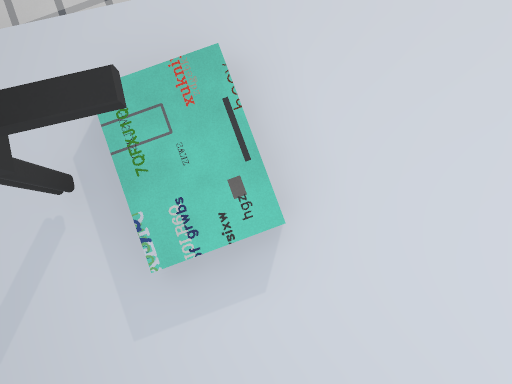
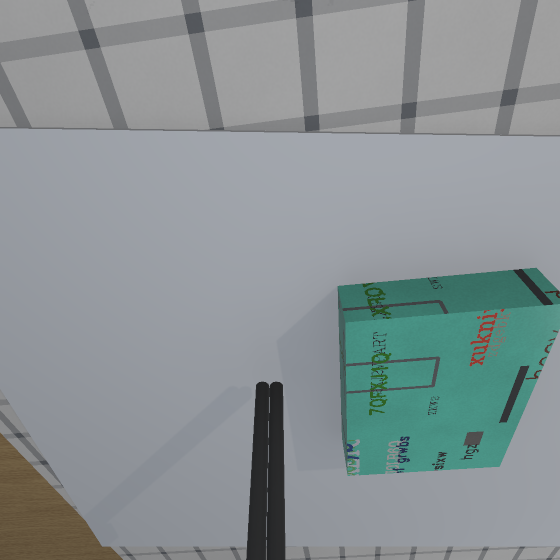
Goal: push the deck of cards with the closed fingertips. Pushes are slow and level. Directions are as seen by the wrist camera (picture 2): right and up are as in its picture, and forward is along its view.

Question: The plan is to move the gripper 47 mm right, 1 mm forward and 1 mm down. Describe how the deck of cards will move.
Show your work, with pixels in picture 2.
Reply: The push goes from (269, 389) to (389, 390).
In picture 2, it goes mostly right.
The center of mass is at (428, 387). Projected to the push's height, it's at (429, 391).
The push's line passes through the center of mass.
Pushing right, through the center of mass, slides it with almost no turn.
Answer: It slides along with almost no turn.

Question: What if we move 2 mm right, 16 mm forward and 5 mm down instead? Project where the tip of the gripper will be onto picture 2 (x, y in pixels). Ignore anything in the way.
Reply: (276, 390)

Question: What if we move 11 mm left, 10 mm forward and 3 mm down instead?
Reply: (245, 390)
